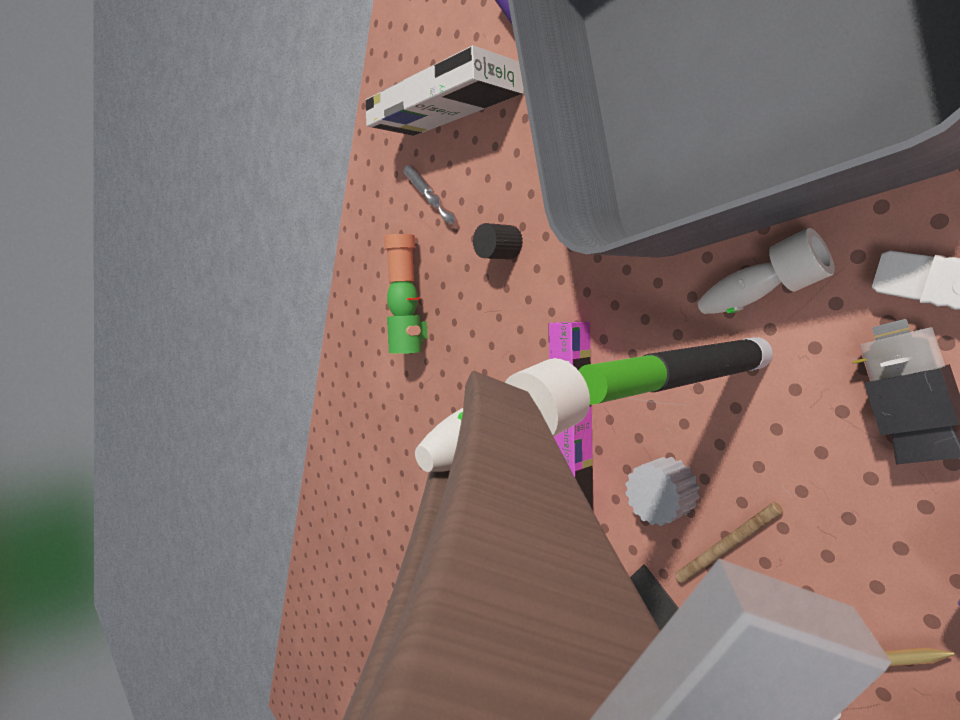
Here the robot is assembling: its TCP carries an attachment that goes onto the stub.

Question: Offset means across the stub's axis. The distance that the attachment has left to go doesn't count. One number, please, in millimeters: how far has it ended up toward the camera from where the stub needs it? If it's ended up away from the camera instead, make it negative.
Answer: -1.5 mm
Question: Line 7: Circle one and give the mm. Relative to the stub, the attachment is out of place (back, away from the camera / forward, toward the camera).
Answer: Back, away from the camera, 1.5 mm
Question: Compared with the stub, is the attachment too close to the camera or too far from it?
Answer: Too far
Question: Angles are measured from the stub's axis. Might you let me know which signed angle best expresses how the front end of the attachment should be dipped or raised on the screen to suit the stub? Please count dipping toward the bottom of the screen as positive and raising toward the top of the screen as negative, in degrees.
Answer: +10°
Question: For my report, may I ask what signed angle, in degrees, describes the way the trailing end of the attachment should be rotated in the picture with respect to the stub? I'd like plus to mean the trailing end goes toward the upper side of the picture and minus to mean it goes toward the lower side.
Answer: +10°
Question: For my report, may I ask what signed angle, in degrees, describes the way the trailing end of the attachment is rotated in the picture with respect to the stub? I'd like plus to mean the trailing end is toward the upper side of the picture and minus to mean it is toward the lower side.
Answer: -10°
